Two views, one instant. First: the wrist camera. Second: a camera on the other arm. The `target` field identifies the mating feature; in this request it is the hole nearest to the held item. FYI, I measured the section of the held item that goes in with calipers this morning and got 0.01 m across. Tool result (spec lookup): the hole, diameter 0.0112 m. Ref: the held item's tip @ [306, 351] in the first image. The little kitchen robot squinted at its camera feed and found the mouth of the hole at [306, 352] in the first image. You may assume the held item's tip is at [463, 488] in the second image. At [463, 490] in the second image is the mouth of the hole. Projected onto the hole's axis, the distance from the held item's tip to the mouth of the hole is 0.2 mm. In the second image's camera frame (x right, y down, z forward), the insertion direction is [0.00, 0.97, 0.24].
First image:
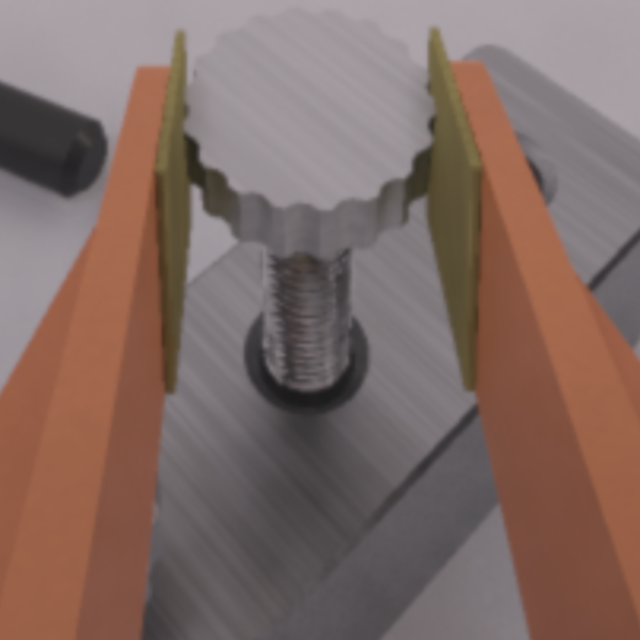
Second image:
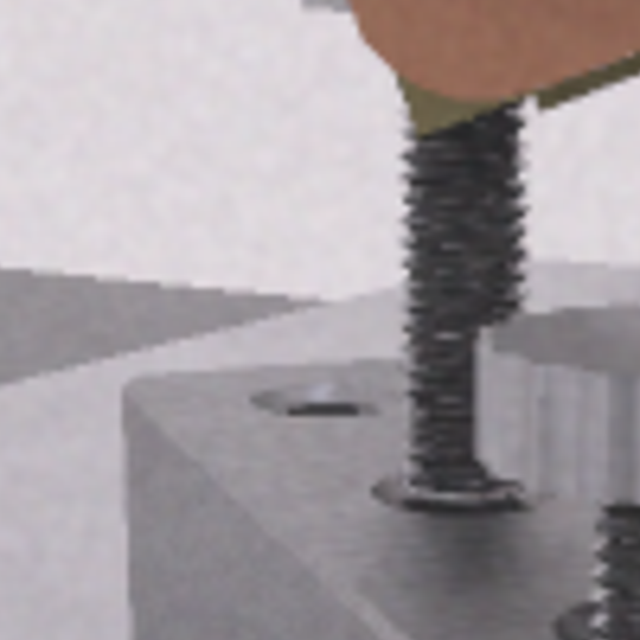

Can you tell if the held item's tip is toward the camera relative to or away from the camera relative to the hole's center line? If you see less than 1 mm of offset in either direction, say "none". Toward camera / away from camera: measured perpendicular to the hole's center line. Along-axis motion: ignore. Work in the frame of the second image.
none
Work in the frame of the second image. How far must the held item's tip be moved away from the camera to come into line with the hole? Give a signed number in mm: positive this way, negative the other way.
0.0
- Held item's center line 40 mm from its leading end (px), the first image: [308, 123]
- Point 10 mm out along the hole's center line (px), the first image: [307, 302]
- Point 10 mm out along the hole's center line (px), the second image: [463, 363]
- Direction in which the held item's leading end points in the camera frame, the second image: [0.00, 0.97, 0.24]
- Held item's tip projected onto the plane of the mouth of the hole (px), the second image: [463, 490]
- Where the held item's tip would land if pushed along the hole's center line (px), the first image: [306, 352]
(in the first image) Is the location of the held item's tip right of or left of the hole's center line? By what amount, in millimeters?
0.0 mm
